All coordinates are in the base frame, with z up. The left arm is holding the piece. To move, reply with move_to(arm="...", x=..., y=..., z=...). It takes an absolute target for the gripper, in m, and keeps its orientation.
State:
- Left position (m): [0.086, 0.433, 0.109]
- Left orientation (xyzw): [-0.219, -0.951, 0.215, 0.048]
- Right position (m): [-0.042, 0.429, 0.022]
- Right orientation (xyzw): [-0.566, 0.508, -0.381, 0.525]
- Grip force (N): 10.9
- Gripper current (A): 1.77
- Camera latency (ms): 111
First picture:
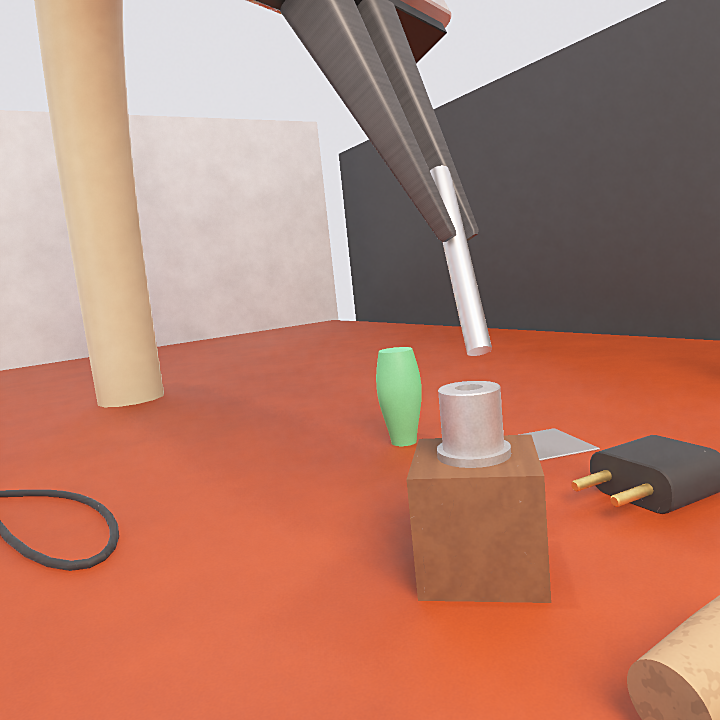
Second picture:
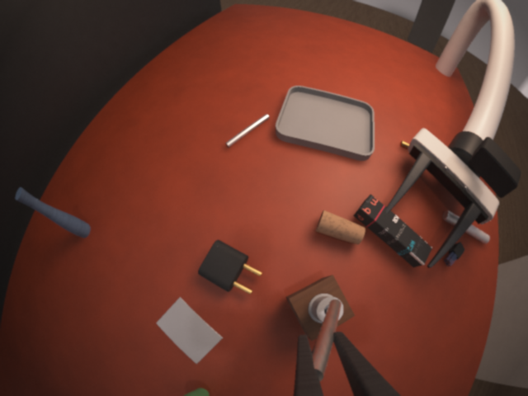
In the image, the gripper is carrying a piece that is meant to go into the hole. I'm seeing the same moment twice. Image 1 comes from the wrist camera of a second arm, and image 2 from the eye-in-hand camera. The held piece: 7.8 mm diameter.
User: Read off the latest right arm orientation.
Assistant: [-0.566, 0.508, -0.381, 0.525]
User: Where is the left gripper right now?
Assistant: [0.086, 0.433, 0.109]
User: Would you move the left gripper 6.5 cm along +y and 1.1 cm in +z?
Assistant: move_to(arm="left", x=0.086, y=0.498, z=0.120)
